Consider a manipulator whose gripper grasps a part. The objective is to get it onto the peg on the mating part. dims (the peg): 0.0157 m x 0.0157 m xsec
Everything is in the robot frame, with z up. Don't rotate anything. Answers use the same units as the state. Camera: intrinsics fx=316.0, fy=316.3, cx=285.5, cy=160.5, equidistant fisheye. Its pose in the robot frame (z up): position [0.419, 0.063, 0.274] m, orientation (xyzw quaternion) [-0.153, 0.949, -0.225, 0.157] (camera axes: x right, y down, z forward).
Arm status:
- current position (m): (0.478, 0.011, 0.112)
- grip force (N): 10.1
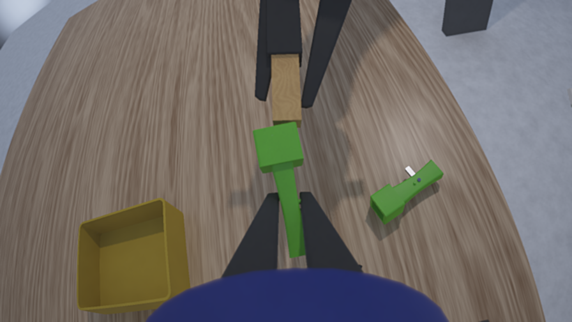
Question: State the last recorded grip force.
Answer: 10.1 N
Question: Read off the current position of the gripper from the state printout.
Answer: (0.478, 0.011, 0.112)
